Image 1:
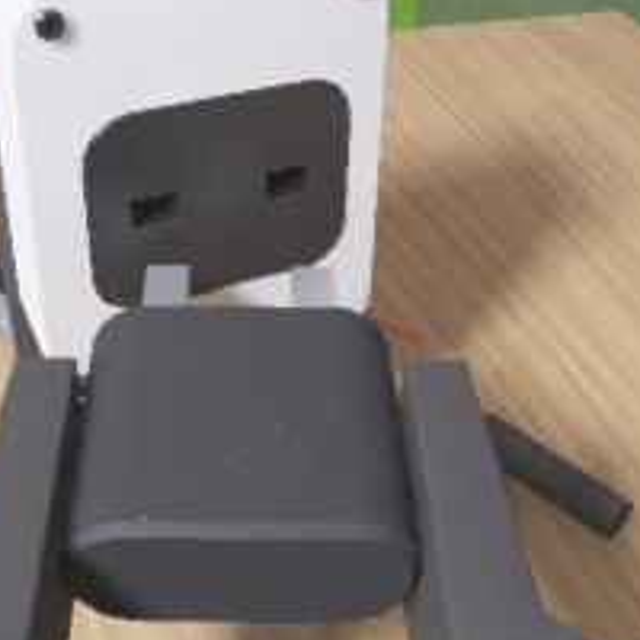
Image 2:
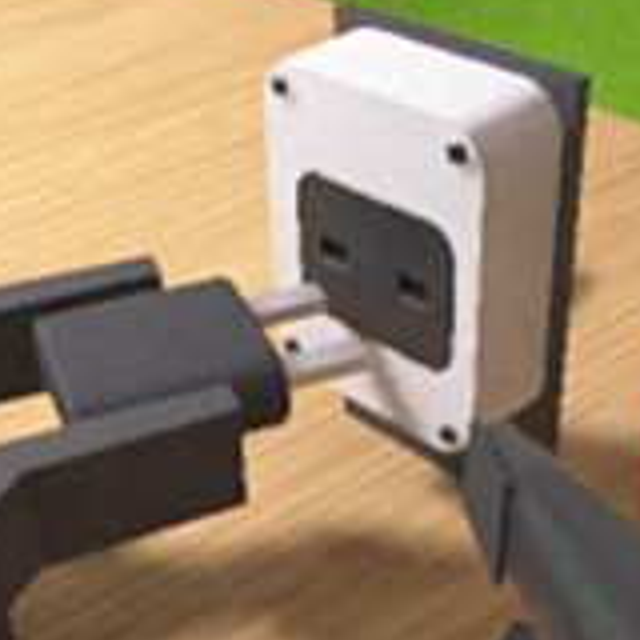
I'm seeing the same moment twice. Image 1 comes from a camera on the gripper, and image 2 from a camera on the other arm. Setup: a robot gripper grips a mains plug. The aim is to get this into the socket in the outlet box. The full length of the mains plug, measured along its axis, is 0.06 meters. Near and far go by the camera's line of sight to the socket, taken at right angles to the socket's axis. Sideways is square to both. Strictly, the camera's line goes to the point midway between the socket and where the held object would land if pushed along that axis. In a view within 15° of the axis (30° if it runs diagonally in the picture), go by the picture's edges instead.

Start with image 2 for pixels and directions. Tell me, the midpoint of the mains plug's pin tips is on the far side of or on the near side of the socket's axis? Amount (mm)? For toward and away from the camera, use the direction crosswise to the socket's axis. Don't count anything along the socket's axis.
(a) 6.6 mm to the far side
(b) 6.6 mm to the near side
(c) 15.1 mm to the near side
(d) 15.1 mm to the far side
a

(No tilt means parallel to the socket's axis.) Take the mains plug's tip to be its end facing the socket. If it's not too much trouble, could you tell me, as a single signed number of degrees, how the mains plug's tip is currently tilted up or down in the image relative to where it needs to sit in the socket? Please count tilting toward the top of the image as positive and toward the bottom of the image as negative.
-14°

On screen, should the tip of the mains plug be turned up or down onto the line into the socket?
up

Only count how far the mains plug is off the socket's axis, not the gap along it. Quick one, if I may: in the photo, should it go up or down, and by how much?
Up, 6.5 mm

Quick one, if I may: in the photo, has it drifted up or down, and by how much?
Down, 6.5 mm

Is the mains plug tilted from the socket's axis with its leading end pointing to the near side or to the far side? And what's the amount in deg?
17 degrees to the near side

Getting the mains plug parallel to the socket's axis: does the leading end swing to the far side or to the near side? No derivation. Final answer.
far side

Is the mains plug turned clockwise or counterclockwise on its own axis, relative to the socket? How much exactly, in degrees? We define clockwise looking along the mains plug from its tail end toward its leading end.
1 degree clockwise
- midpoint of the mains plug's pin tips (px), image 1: (240, 275)
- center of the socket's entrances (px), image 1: (223, 197)
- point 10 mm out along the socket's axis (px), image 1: (248, 230)
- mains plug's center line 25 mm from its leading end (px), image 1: (240, 381)
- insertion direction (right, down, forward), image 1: [-0.37, -0.52, 0.77]
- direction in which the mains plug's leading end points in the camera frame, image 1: [0.01, -0.56, 0.83]
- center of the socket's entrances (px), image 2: (372, 271)
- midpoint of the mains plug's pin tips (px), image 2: (342, 324)
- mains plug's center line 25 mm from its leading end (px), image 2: (225, 353)
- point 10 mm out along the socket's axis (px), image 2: (336, 290)
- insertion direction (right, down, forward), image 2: [0.77, -0.42, 0.49]
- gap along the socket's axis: 8.1 mm
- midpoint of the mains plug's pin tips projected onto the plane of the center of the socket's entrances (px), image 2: (370, 308)
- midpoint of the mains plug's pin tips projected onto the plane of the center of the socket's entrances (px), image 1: (220, 248)
